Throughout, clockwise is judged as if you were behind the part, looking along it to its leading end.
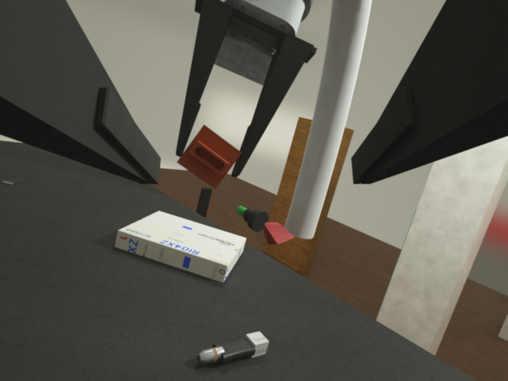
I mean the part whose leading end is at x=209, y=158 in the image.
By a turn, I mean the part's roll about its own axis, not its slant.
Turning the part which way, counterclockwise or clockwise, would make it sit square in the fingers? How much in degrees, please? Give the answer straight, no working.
15° clockwise

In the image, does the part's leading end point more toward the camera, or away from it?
Toward
